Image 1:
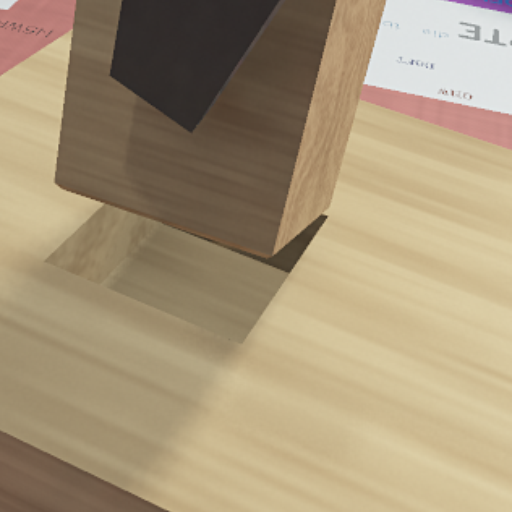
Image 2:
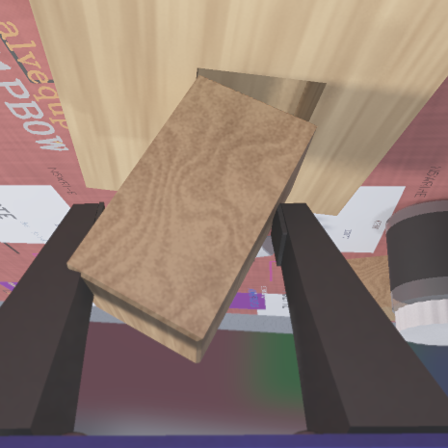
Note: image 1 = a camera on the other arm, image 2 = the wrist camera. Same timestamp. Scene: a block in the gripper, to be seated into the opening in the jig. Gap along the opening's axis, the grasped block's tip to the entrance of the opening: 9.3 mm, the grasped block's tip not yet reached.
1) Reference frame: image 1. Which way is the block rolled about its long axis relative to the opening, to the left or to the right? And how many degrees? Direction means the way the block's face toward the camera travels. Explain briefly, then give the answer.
Across its tip, its midline runs from [115, 172] to [298, 232]
Matched to the opening, that would run from [118, 171] to [296, 233]
So it's rolled about 3° to the right
Final answer: Right, 3°
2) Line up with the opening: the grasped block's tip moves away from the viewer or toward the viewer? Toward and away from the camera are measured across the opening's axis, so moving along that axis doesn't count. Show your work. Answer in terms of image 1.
Image 1: tip at [204, 201], opening at [194, 237]
Image 2: tip at [250, 136], opening at [250, 116]
Let g be the gap along the axis, d the offset away from image 1's camera, and s the offset to the right in image 1
s ≈ 1.5 mm
In image 1 it looks 6.4 mm out along the axis: 0.75 g + 0.66 d = 6.4
In image 2 it looks 0.2 mm across the axis (right is positive): -0.94 d - 0.33 s = 0.2
Solving: g = 9.2 mm, d = -0.7 mm
Final answer: Away
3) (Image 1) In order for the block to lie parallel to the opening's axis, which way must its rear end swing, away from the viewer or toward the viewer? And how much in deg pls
Toward, 22°
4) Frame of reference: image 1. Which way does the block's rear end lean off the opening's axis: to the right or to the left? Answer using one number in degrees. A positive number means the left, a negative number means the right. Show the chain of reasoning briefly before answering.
Tip at [204, 201]
20 mm back along its center line: [228, 88]
If it were straight, that would be at [209, 101]
The difference has a component of 18.8 px to the right
At about 6.16 px/mm, that's 18.8 / 6.16 = 3.1 mm
Its rear end leans asin(3.1 / 20) = 9° that way, so its tip points to the left
Final answer: -9
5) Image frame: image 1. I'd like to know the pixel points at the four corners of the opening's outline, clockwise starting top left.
[43, 261], [158, 152], [328, 216], [241, 344]
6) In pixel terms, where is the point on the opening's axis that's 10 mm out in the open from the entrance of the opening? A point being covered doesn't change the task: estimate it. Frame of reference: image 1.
[196, 194]
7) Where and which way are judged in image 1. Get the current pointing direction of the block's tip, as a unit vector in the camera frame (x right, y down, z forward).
[-0.24, 0.89, 0.40]
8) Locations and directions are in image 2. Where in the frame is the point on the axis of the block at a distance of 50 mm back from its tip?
[173, 263]
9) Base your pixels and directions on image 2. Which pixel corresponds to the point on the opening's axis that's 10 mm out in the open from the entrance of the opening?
[249, 141]
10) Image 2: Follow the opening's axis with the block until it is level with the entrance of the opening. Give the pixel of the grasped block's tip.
[251, 113]
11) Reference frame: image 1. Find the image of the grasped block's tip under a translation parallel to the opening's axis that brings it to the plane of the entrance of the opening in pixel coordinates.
[203, 240]
